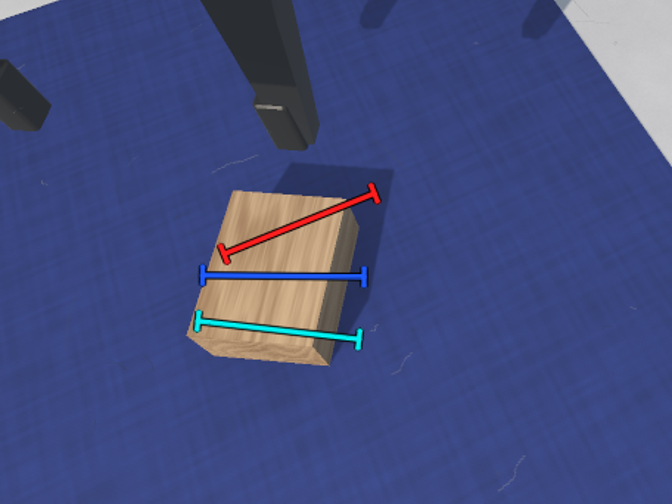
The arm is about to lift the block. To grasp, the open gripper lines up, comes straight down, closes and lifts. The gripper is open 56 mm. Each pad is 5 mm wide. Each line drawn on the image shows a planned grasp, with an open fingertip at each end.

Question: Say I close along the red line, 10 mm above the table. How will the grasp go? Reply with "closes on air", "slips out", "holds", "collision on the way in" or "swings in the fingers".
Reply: slips out
